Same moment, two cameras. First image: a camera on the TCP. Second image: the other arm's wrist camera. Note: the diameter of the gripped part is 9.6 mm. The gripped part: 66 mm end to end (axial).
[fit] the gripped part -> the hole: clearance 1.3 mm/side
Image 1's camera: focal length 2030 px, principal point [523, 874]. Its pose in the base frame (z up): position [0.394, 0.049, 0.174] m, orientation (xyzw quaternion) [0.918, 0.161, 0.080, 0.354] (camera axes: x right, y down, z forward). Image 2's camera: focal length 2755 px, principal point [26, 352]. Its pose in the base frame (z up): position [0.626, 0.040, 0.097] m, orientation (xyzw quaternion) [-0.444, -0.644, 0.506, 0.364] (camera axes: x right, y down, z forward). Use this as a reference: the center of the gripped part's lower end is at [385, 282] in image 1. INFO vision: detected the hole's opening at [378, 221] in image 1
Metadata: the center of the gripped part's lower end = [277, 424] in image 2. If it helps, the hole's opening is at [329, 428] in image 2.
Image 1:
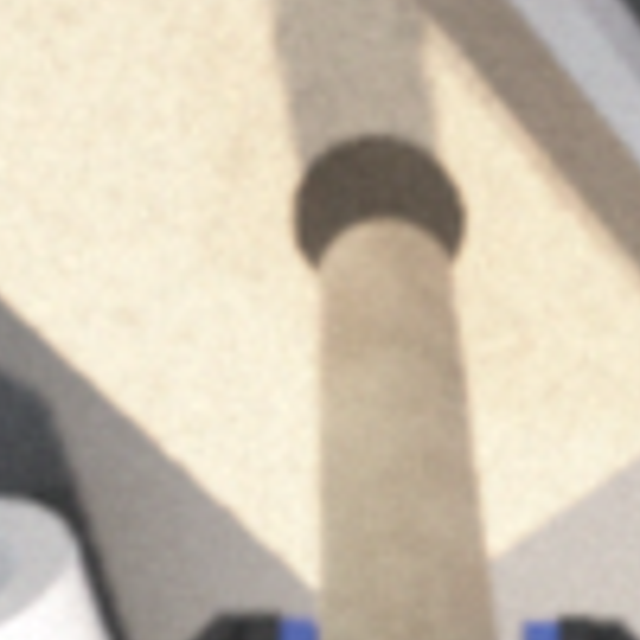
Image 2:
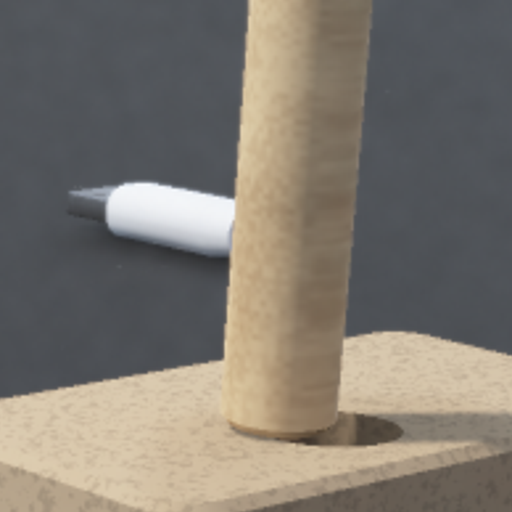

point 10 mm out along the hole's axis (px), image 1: [375, 289]
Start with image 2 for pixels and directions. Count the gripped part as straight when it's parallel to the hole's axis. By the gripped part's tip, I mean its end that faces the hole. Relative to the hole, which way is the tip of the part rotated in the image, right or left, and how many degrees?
Left, 2.1 degrees
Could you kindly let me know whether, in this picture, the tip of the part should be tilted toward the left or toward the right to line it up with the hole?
The tip should be tilted toward the right.
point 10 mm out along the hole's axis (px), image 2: [334, 309]
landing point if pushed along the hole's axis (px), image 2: [277, 428]
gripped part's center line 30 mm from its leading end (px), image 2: [306, 61]
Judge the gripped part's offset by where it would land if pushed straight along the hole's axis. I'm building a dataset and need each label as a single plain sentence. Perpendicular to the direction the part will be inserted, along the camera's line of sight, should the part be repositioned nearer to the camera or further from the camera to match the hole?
It should be repositioned further from the camera.
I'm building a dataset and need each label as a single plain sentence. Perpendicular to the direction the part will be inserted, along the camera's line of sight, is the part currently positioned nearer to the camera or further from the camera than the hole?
It is positioned nearer to the camera.
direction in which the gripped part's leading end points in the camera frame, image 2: [-0.05, 0.96, 0.27]
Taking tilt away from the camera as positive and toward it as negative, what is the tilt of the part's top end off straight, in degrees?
-2.4°
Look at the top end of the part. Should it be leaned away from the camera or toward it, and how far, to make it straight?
Away from the camera, 2.4 degrees
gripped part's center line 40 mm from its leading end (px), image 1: [406, 597]
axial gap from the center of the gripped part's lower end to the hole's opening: 0.4 mm
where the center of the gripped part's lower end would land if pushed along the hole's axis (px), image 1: [385, 280]
